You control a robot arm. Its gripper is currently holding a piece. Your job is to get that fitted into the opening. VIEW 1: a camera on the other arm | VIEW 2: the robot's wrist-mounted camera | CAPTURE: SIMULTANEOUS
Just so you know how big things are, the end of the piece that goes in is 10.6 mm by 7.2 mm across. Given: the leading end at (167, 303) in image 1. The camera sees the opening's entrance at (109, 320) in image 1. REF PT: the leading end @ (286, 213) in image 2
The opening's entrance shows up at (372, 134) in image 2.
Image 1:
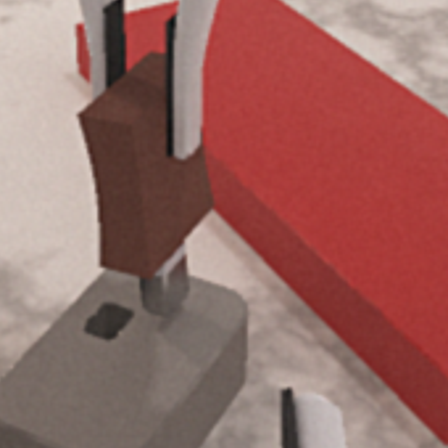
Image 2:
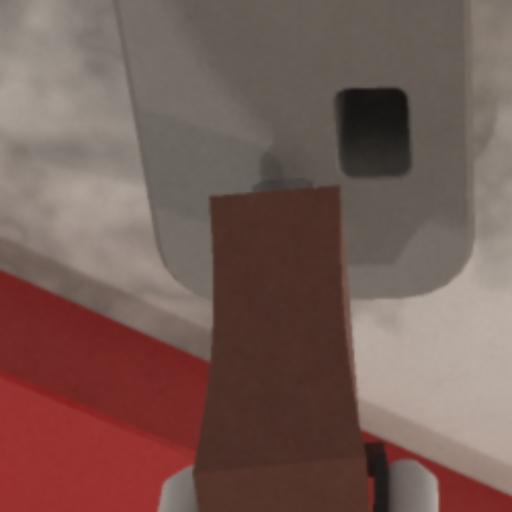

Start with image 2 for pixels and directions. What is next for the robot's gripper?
Tilt the piece's tail end 5° left, pivoting on its leading end. Shift the piece 8.6 mm right and 9.5 mm to the near side. Then slide it straight in.
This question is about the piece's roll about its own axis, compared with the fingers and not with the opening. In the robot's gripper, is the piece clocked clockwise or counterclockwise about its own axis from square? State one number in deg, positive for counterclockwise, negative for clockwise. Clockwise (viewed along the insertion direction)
0
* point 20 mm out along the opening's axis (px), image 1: (105, 245)
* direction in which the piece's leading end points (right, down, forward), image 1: [0.09, 0.88, 0.47]
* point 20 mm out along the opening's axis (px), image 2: (368, 244)
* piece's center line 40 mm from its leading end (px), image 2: (293, 479)
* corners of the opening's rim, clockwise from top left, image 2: (332, 90), (407, 87), (411, 176), (339, 179)
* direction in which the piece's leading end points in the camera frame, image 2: [-0.08, -0.53, 0.85]
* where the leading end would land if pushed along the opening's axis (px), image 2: (287, 200)
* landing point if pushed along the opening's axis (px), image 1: (167, 312)
